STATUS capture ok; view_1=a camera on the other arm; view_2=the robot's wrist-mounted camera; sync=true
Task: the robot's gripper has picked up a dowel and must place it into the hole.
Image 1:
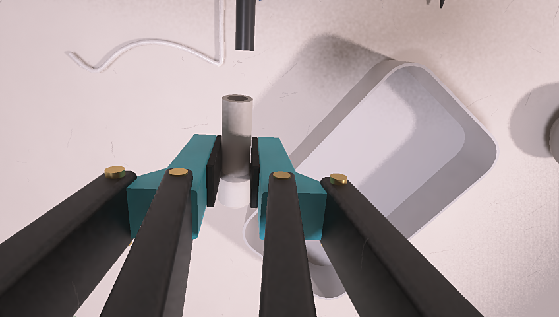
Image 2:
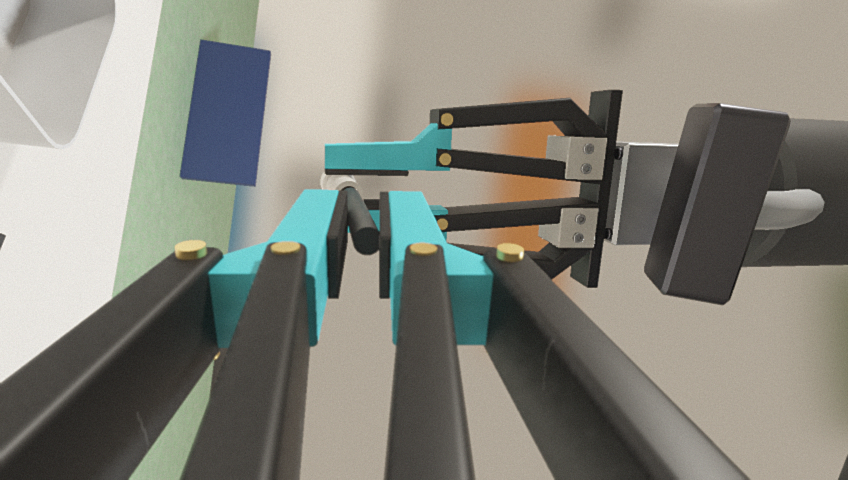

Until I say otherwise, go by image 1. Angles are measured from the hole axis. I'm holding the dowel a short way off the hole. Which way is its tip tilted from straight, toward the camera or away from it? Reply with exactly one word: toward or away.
toward
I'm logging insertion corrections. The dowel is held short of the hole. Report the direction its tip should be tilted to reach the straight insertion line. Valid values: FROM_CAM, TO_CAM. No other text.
FROM_CAM
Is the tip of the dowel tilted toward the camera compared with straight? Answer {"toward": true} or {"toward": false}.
{"toward": true}
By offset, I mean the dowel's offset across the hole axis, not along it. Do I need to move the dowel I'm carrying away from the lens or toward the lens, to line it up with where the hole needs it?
I need to move it toward the lens.
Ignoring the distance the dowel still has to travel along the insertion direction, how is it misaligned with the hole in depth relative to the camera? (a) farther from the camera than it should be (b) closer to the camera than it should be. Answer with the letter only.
a
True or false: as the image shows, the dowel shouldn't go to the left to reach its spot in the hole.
False
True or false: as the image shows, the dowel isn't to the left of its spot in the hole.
True
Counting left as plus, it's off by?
-2.0 mm
